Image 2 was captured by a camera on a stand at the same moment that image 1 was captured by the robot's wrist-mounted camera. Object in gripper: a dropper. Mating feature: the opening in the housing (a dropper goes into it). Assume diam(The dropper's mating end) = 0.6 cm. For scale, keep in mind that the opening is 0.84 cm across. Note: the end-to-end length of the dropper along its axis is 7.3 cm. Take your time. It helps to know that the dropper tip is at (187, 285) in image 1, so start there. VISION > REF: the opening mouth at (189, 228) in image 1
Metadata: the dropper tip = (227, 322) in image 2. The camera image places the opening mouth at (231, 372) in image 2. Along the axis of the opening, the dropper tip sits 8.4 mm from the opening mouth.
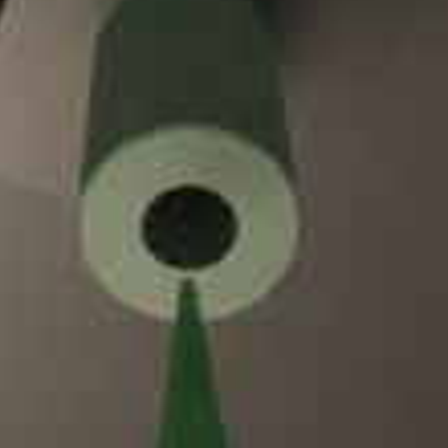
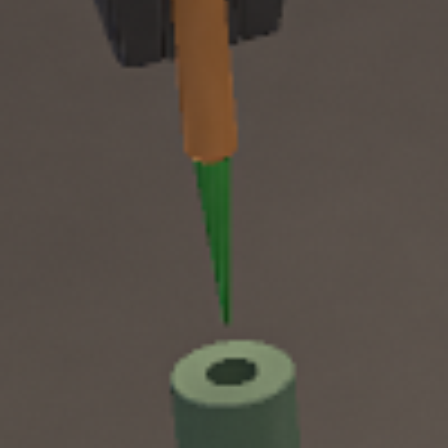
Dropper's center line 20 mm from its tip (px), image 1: (191, 423)
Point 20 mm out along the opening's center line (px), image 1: (193, 351)
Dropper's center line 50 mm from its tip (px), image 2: (201, 38)
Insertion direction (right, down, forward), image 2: [0.06, 0.93, 0.36]
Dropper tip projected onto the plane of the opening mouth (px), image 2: (231, 369)
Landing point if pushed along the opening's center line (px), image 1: (186, 237)
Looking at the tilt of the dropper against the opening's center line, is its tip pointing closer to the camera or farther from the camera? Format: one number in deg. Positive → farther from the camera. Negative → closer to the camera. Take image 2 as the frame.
0.0
